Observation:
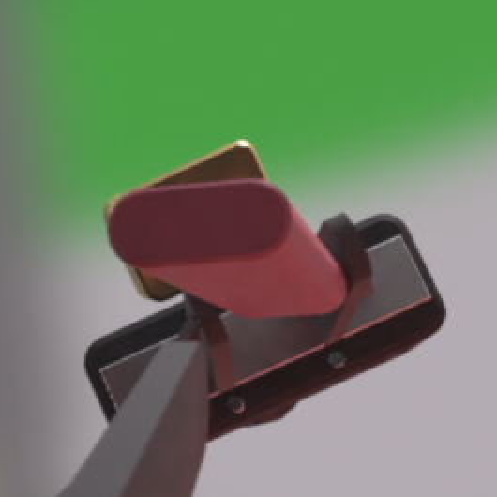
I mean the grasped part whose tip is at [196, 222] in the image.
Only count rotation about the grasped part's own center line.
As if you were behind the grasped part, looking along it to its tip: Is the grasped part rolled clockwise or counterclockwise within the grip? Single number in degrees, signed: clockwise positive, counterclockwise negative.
-22
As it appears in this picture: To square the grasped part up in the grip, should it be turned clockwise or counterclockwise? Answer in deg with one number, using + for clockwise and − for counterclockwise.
-22
